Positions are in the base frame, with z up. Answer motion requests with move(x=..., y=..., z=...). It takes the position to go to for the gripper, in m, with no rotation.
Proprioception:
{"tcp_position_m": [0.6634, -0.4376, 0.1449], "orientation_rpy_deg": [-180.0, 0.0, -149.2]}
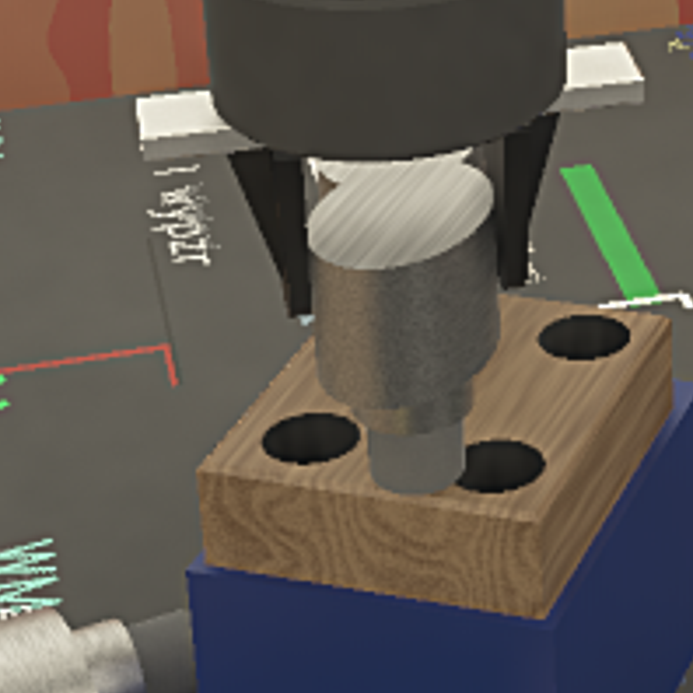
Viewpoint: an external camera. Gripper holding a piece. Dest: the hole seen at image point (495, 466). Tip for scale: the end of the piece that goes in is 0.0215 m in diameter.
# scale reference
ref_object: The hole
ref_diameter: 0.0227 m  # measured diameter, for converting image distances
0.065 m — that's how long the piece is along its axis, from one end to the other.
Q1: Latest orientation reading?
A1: [-180.0, 0.0, -149.2]

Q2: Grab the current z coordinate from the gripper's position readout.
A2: 0.1449 m
